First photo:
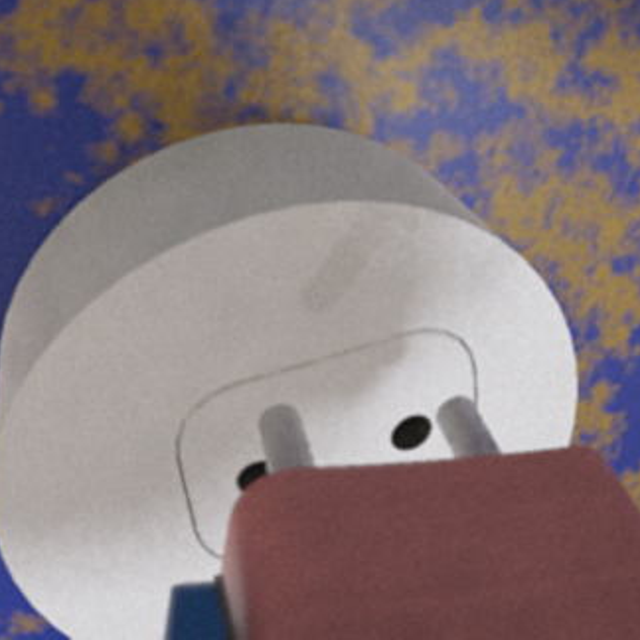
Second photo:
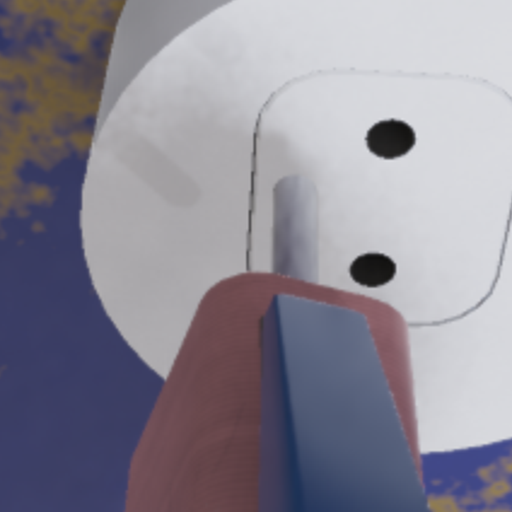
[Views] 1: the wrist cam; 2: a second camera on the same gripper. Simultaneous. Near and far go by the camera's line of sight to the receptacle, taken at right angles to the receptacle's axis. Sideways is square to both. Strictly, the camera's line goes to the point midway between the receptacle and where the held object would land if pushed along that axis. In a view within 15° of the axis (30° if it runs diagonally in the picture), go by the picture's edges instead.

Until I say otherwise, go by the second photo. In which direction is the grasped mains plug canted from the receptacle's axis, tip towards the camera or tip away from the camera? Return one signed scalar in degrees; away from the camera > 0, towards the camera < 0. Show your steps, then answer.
If it were straight, the grasped mains plug would be seen about 42° from end-on
It's seen about 46° from end-on
Its rear end leans 46 - 42 = 4° away from the camera, so its tip points towards the camera
Answer: -4

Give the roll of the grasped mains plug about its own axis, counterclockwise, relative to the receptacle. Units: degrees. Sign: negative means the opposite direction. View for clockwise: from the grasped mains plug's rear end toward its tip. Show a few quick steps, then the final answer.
Across its tip, its midline runs from (246, 246) to (284, 255)
Matched to the receptacle, that would run from (245, 249) to (285, 251)
So it's rolled about 15° clockwise
Answer: -15

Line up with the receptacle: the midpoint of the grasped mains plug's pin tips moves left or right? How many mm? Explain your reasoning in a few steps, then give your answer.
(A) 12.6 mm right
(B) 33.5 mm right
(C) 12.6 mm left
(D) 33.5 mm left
Tip at (265, 250), receptacle at (381, 207)
Gap along the axis ≈ 10.2 mm
Pushed straight in, it lands at (266, 188)
Its miss has a component of 113.8 px left
Scale that way ≈ 9.0 px/mm
Offset = 113.8 / 9.0 = 12.6 mm
Answer: A

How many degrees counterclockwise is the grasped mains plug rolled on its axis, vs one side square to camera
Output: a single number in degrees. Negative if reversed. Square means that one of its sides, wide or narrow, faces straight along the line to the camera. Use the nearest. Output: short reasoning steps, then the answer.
Across its tip, its midline runs from (246, 246) to (284, 255)
Square to the camera, that would run from (245, 250) to (285, 251)
So it's rolled about 17° clockwise
Answer: -17

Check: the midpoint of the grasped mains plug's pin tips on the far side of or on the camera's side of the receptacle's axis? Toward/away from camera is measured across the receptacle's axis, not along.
camera's side

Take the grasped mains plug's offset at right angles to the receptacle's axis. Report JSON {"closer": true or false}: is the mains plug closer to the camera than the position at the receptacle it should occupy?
{"closer": true}

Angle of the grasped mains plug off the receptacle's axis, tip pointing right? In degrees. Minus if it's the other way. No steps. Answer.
+1

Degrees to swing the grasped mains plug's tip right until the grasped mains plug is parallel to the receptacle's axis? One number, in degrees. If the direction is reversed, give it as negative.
-1
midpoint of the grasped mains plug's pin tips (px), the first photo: (368, 415)
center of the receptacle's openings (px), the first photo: (336, 456)
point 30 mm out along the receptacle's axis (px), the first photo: (417, 638)
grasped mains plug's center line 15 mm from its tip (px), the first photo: (406, 509)
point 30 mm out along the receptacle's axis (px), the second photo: (403, 419)
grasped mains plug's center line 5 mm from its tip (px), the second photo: (264, 286)
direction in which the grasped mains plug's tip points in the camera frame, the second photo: [0.04, -0.60, 0.80]
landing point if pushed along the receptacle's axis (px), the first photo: (340, 364)

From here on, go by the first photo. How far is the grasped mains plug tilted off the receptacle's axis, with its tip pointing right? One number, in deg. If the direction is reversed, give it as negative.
+4

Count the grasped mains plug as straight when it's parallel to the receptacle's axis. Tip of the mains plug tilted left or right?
Right
